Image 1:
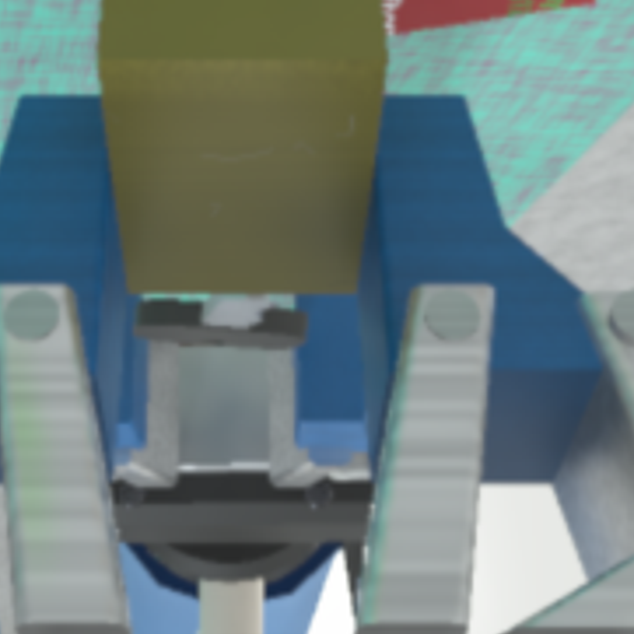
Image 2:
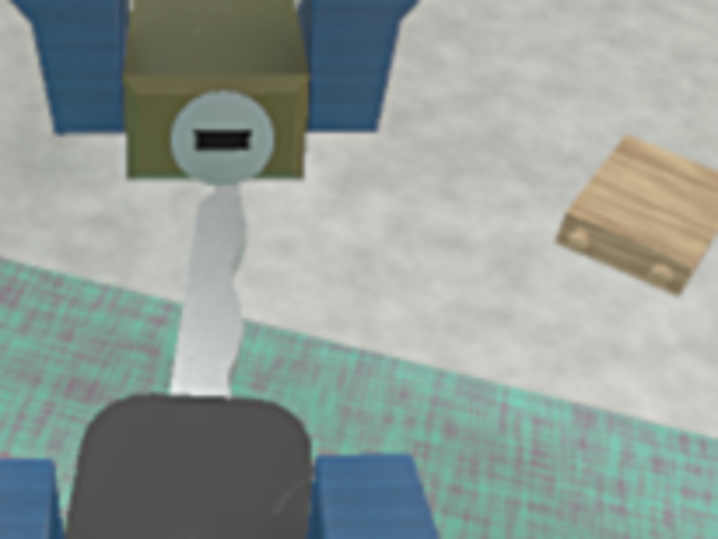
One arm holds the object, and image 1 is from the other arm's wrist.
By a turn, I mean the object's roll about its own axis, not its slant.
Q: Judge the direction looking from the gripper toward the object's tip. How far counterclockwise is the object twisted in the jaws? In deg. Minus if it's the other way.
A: +4

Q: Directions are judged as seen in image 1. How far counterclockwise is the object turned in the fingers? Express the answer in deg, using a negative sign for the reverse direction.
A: -4

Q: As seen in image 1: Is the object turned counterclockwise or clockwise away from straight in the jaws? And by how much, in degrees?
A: 4° clockwise

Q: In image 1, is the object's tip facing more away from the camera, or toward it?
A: Toward
